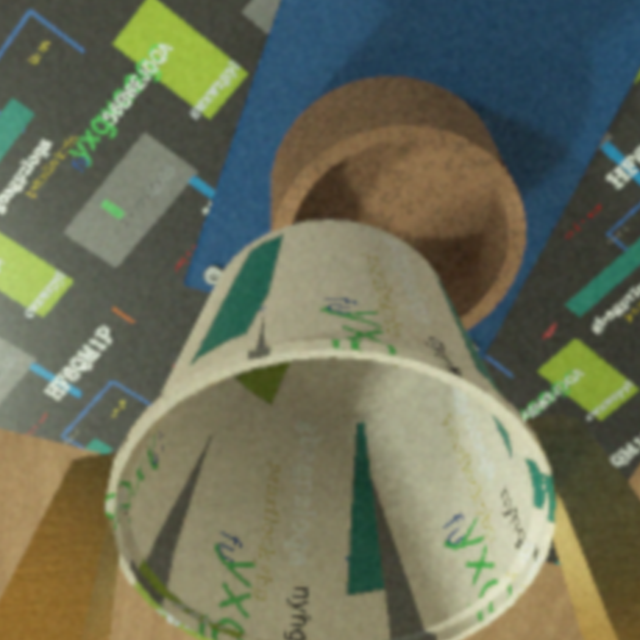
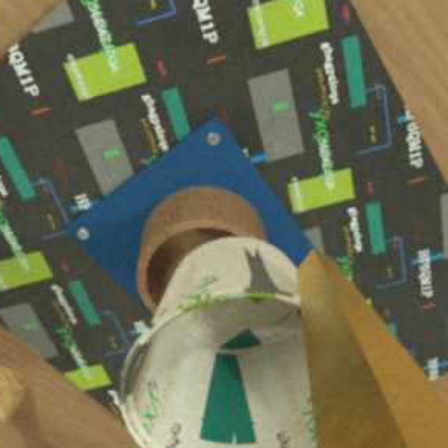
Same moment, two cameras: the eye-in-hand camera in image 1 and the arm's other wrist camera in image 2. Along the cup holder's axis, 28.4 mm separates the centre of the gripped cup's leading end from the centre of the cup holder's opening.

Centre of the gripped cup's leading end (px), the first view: [328, 325]
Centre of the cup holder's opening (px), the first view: [399, 246]
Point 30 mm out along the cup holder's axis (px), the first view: [419, 331]
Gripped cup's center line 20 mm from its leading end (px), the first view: [329, 402]
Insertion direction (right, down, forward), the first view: [-0.05, -0.54, 0.84]
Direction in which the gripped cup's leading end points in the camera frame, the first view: [0.00, -0.58, 0.82]
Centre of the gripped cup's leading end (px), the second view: [235, 296]
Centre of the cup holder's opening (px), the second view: [205, 280]
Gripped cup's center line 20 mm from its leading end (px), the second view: [239, 334]
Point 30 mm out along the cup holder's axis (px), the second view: [207, 333]
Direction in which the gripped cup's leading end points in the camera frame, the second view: [-0.06, -0.51, 0.86]
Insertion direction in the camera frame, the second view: [-0.06, -0.56, 0.82]
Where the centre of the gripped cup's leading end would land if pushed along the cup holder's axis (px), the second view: [230, 249]
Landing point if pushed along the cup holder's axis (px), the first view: [319, 245]
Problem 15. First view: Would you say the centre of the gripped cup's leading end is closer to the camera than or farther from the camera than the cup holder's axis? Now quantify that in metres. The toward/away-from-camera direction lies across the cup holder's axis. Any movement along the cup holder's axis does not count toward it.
0.003 m closer
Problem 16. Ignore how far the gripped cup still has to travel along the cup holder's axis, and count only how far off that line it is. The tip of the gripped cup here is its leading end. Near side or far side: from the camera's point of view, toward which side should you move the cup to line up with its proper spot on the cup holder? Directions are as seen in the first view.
Far side
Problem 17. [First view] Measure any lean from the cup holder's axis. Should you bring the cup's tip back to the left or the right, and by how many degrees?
The left, 3.2°
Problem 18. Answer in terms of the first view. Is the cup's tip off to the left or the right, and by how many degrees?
The right, 3.2°
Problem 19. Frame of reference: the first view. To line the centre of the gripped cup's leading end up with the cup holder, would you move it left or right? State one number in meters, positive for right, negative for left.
0.015
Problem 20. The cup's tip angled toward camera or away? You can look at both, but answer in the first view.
toward
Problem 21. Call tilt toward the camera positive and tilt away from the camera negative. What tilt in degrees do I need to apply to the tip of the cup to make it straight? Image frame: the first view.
-1.8°
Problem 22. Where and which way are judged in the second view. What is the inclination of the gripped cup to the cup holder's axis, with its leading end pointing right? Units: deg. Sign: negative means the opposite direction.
0.2
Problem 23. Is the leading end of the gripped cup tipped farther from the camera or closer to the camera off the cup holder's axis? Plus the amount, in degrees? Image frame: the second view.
3.6 deg farther
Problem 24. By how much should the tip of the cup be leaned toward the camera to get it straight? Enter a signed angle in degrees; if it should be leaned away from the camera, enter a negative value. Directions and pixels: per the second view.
3.6°
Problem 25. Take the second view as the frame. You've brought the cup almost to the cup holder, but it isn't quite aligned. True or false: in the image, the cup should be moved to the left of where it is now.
True
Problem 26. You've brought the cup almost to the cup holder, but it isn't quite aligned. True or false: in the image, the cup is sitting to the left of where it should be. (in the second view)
False
